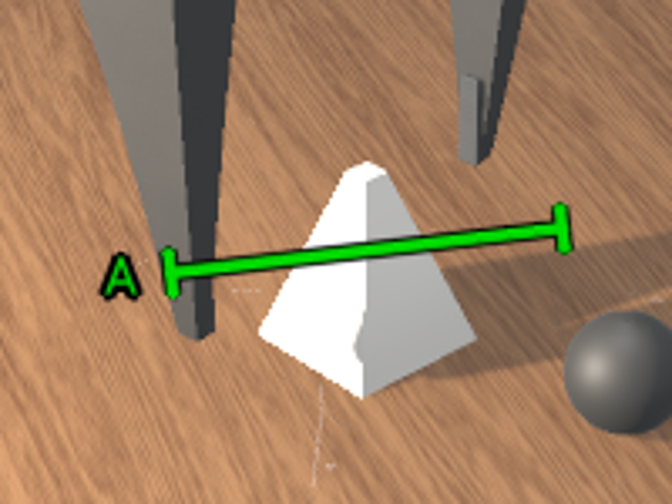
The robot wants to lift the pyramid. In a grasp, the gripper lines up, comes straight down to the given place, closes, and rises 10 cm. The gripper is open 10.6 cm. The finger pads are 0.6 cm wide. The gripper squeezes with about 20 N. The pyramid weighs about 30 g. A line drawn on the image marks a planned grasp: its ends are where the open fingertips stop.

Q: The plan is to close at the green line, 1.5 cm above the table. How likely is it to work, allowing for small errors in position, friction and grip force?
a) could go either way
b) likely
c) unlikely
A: c
